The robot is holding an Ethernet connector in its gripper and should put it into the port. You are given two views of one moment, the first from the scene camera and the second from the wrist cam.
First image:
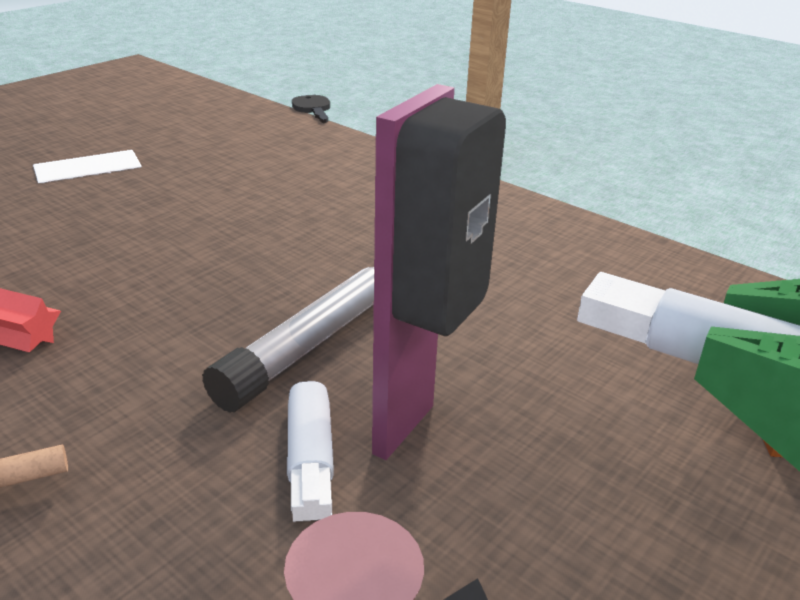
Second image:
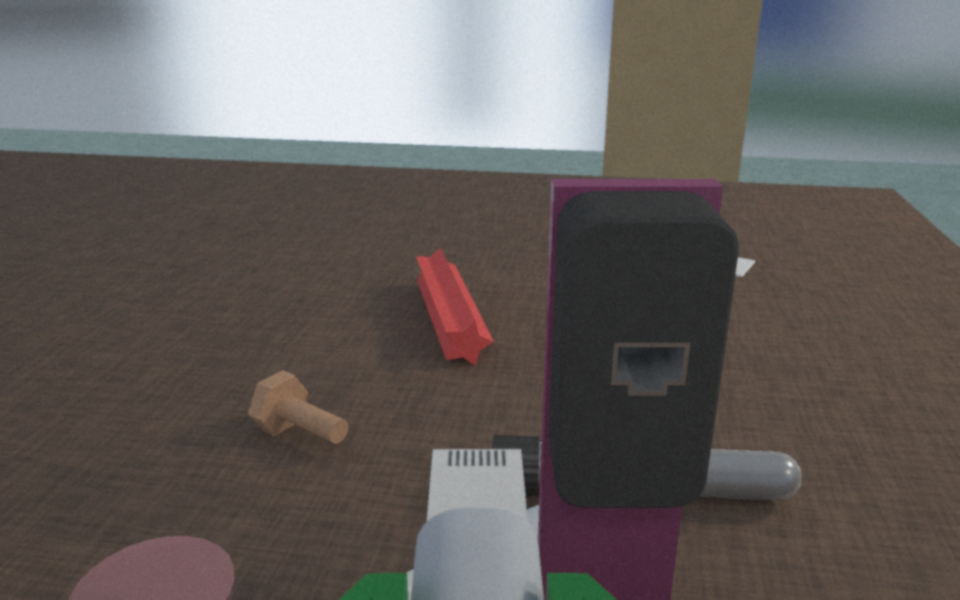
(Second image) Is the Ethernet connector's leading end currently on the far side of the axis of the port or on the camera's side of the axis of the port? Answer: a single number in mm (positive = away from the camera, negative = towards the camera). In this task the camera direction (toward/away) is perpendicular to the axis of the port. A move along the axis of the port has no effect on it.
-13.5
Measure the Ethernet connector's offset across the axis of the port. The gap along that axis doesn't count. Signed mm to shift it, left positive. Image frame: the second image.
-29.7 mm
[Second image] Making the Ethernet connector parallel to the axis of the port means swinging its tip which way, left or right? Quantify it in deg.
0°
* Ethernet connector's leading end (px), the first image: x=588, y=295
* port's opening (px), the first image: x=478, y=217
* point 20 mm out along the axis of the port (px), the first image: x=546, y=236
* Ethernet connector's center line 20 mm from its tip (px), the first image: x=681, y=324
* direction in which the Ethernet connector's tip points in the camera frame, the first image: [-0.86, -0.30, 0.42]
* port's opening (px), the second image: x=650, y=364
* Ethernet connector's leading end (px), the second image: x=477, y=469
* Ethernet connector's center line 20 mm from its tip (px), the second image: x=477, y=576
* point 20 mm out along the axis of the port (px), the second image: x=674, y=422
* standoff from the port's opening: 41.5 mm
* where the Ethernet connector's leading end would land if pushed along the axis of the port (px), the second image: x=477, y=334
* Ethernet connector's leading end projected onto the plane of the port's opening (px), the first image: x=422, y=244
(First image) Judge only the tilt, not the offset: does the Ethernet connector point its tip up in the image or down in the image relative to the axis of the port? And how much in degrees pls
0°
